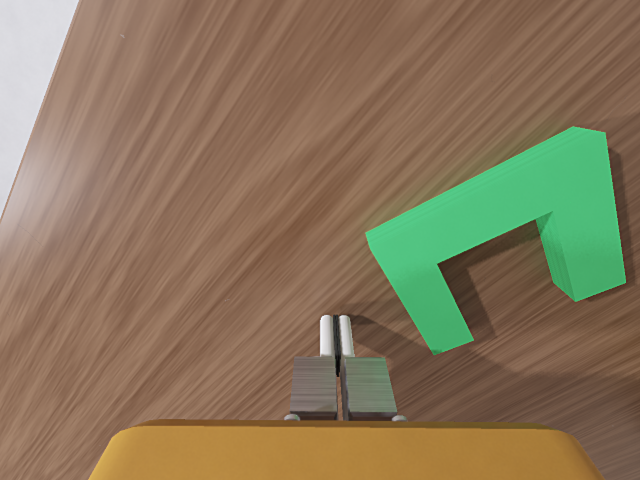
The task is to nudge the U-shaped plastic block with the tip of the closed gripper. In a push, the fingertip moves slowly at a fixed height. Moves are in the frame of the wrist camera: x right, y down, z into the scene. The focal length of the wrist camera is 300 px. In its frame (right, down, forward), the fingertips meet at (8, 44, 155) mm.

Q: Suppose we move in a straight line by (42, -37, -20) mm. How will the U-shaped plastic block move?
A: It slides, and turns clockwise by about 10° (seen from above).
